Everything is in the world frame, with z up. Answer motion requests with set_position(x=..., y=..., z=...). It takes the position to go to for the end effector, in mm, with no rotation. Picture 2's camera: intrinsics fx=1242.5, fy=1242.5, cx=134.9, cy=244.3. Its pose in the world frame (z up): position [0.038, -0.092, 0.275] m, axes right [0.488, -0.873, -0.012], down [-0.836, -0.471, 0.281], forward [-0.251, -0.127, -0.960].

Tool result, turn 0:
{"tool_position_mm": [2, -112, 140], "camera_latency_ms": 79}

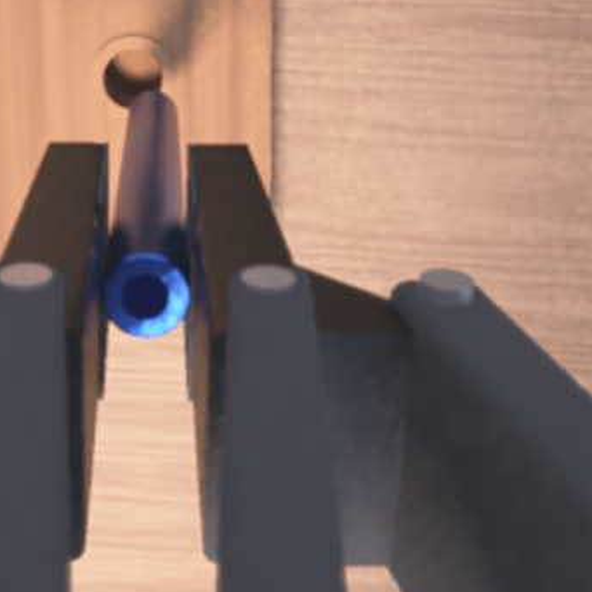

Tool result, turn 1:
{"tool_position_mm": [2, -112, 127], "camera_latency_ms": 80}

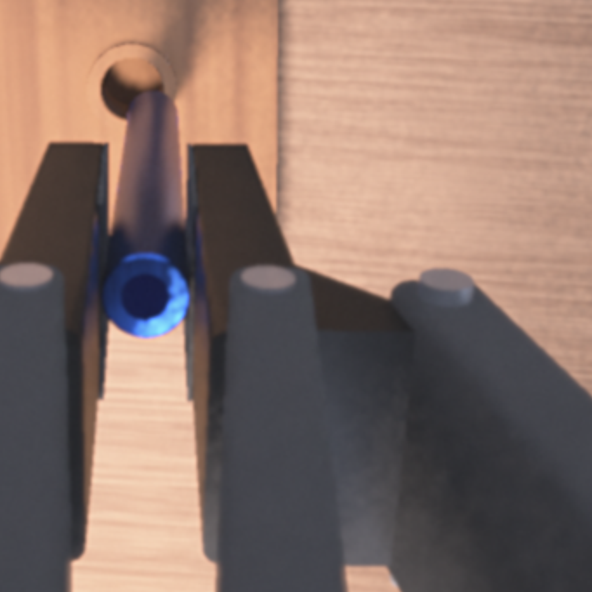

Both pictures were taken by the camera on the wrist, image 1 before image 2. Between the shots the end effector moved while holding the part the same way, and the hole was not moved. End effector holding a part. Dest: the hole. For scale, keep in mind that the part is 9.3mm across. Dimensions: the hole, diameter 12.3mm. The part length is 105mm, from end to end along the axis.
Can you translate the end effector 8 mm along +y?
set_position(x=2, y=-104, z=127)
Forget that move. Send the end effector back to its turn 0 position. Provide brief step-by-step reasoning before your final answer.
Now at [2, -112, 127]
Move by [0, 0, 13]
x: 2 + 0 = 2
y: -112 + 0 = -112
z: 127 + 13 = 140
So: set_position(x=2, y=-112, z=140)
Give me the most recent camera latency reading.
80 ms
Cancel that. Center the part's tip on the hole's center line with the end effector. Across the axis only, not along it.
set_position(x=2, y=-107, z=127)
